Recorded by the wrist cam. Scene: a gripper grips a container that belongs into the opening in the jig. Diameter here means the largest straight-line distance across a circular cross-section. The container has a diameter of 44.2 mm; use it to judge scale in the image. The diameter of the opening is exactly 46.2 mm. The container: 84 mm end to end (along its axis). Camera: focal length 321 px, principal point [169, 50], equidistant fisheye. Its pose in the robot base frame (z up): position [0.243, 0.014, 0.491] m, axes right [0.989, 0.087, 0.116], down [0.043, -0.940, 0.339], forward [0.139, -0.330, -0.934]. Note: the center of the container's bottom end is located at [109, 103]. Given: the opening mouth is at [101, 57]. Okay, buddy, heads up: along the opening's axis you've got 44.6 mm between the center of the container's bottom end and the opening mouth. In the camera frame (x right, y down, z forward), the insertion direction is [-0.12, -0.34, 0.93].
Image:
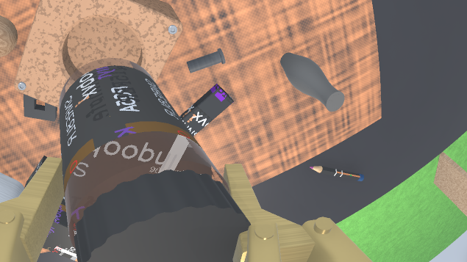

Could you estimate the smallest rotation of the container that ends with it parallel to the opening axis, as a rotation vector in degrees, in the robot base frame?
[1, -12, 0]

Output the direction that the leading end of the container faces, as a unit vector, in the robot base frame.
[-0.20, -0.03, -0.98]

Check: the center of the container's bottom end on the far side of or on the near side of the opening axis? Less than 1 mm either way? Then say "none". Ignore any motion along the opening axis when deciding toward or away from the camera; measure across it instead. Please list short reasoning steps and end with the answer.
Leading end at [109, 103], opening at [101, 57]
Gap along the axis ≈ 44.6 mm
Pushed straight in, it lands at [113, 65]
Its miss has a component of 5.1 px to the far side
Scale that way ≈ 1.64 px/mm
Offset = 5.1 / 1.64 = 3.1 mm
=> Far side

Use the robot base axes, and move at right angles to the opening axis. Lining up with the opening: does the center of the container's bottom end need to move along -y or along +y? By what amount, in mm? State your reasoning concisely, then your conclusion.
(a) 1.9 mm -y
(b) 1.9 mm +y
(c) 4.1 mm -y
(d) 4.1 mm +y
Move right ≈ -7.3 mm, along [0.99, -0.14, 0.00]
Move to the far side ≈ -3.1 mm, along [-0.14, -0.99, 0.00]
y: -7.3 × -0.14 + -3.1 × -0.99 = 4.1 mm
=> d

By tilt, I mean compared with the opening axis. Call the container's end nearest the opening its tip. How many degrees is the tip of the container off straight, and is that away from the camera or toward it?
3°, away from the camera

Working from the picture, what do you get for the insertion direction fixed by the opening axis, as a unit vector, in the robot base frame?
[0.00, 0.00, -1.00]

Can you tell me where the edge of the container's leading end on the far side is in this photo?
[103, 141]

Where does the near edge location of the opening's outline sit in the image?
[108, 18]

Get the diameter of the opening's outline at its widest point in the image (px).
81

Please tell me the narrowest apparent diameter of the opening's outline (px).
76

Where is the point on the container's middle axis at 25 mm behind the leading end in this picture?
[119, 134]

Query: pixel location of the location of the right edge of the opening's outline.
[141, 64]

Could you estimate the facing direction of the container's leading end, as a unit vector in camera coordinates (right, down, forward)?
[-0.32, -0.32, 0.89]

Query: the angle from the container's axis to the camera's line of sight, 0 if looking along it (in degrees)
29

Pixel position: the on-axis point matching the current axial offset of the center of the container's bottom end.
[93, 94]
